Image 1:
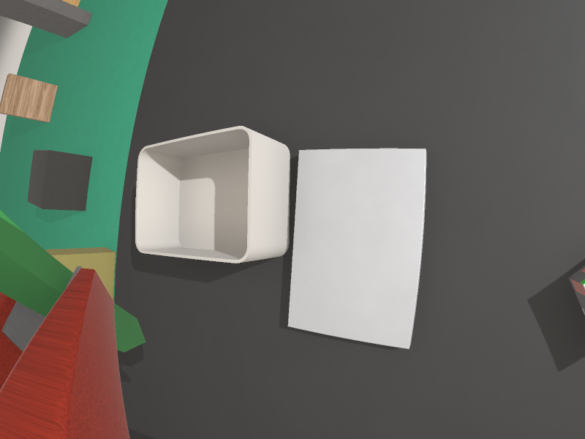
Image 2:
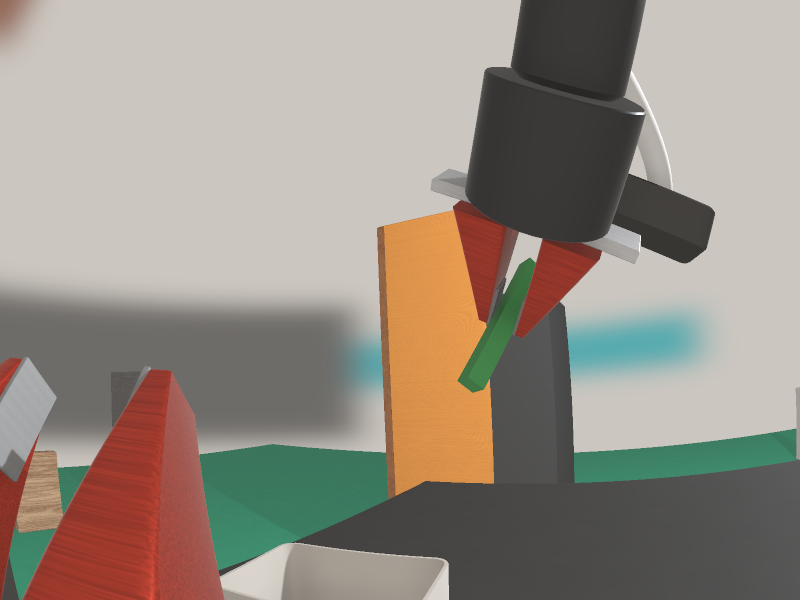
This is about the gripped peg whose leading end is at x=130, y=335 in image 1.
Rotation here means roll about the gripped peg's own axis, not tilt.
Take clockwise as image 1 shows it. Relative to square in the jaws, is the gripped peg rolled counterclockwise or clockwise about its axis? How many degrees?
Counterclockwise, 30.4°
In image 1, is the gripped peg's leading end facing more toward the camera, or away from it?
Away
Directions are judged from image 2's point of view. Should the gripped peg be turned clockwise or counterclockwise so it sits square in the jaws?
Counterclockwise
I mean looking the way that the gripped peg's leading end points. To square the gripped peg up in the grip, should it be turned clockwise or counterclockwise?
Clockwise
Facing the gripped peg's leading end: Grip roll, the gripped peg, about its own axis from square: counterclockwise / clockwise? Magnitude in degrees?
Clockwise, 30.4°
